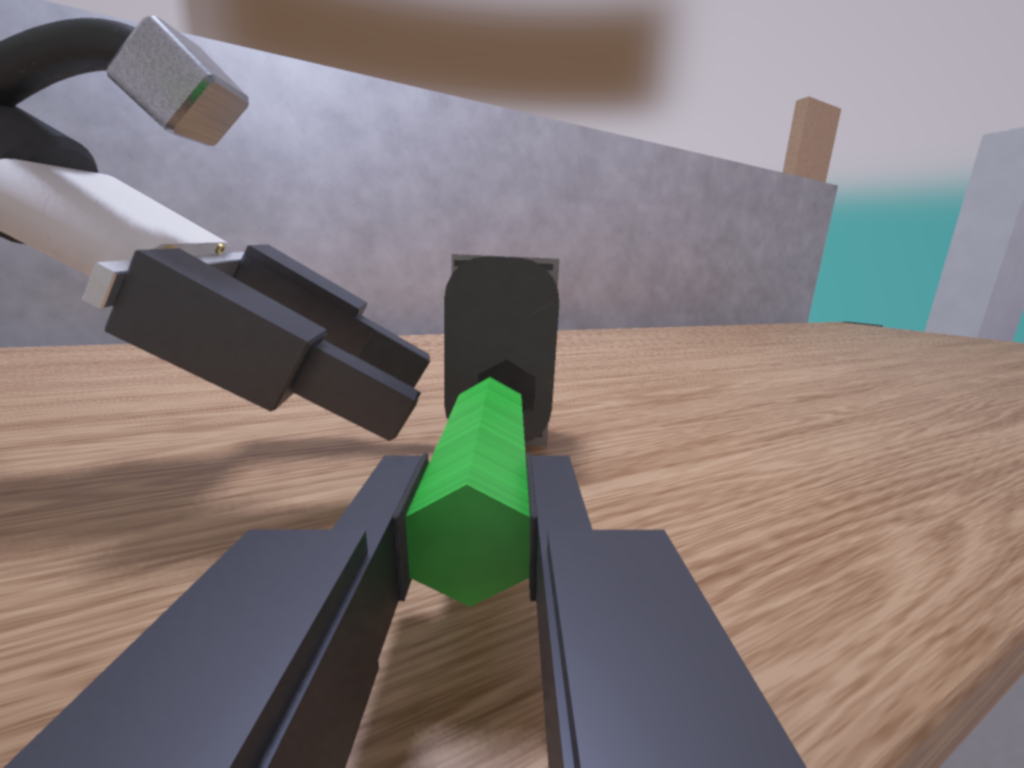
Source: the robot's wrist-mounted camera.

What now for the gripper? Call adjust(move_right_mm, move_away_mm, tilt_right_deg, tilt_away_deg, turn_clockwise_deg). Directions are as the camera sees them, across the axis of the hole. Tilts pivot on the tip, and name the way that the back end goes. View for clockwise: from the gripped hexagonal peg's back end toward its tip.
adjust(5.6, -3.7, -1, 1, 2)
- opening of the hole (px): (505, 392)
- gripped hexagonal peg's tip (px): (490, 411)
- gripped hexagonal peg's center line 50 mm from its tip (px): (482, 459)
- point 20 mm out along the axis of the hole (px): (504, 405)
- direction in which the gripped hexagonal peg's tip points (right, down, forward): [0.00, -0.25, 0.97]
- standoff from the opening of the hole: 20.6 mm
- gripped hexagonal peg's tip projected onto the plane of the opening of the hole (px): (493, 398)
